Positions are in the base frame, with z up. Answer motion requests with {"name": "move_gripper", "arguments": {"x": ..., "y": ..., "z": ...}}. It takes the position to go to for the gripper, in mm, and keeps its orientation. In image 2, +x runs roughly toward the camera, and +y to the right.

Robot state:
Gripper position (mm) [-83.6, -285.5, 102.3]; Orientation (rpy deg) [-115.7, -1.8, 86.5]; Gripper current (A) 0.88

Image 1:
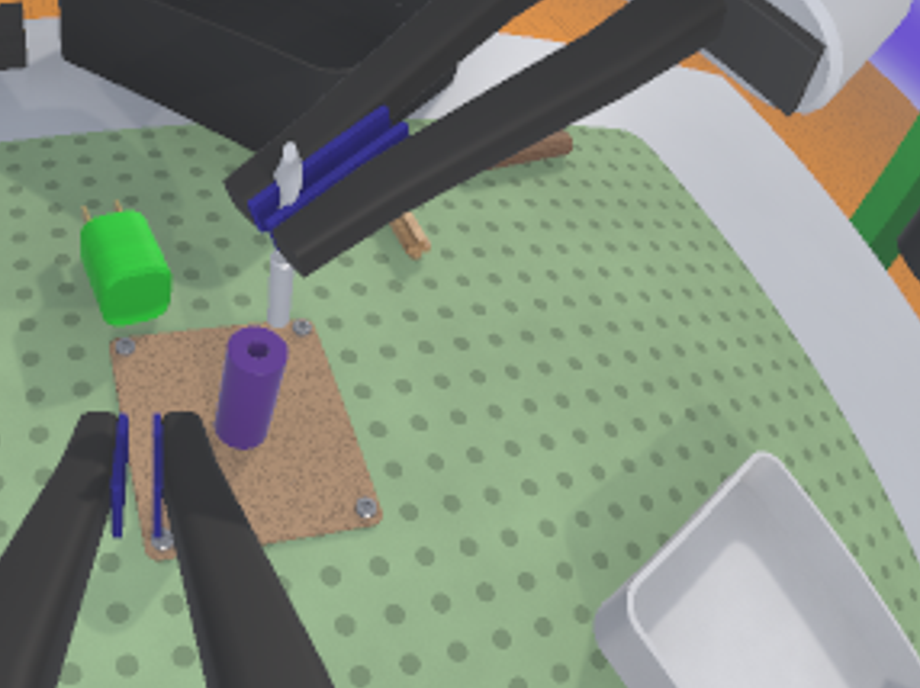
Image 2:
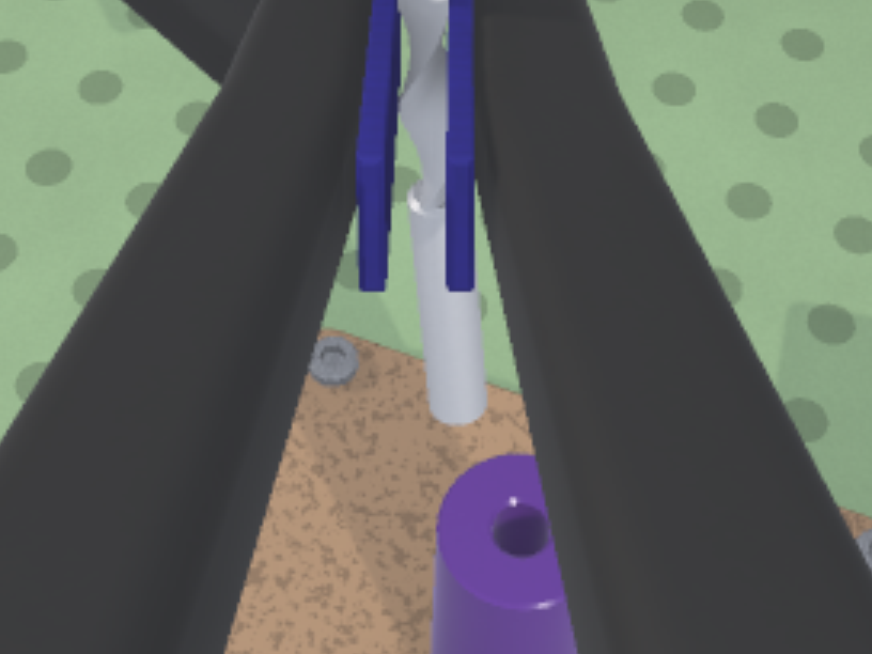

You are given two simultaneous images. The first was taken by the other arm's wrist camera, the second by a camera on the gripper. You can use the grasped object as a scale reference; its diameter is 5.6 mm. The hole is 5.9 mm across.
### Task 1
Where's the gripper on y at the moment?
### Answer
-285.5 mm
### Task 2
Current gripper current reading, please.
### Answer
0.88 A
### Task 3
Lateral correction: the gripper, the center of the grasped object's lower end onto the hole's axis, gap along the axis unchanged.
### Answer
{"name": "move_gripper", "arguments": {"x": -81.1, "y": -278.5, "z": 102.3}}
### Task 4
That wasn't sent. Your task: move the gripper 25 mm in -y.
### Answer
{"name": "move_gripper", "arguments": {"x": -83.6, "y": -310.5, "z": 102.3}}
